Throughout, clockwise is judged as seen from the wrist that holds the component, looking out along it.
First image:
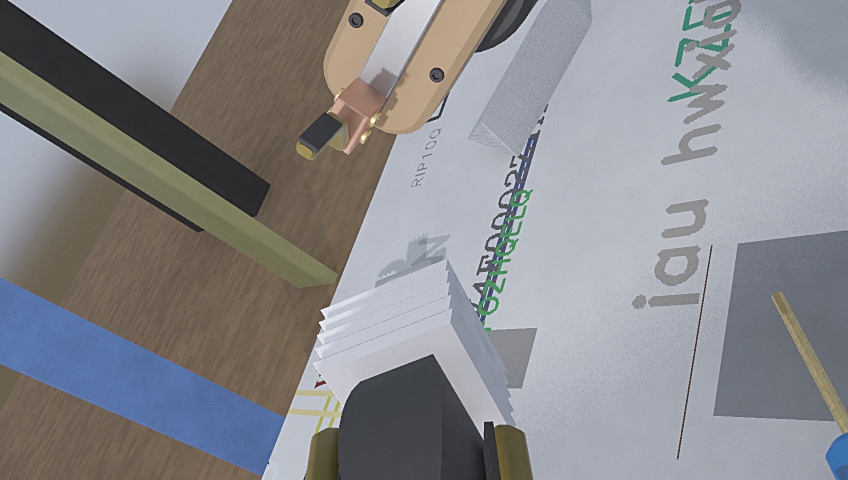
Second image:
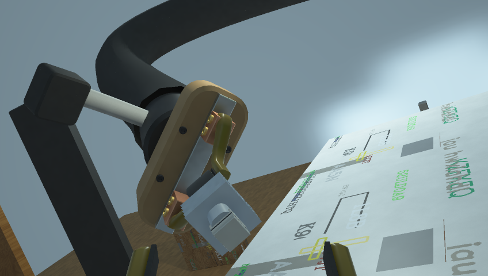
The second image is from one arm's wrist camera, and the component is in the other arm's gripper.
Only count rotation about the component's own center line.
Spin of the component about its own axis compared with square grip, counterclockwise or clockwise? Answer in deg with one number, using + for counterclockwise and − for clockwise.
25
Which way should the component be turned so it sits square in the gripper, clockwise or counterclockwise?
Clockwise
